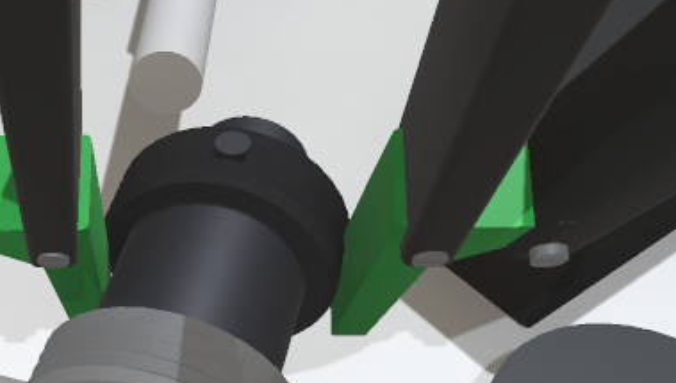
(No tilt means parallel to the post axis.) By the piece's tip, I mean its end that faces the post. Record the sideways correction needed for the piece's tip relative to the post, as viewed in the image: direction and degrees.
Left, 9°
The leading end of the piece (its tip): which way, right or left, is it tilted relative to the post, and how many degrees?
Right, 9°
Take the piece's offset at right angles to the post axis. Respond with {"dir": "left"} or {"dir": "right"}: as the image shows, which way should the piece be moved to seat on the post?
{"dir": "left"}
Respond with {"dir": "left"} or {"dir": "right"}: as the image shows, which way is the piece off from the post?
{"dir": "right"}
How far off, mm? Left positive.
-19.6 mm
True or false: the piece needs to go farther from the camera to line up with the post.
True
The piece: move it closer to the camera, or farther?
Farther
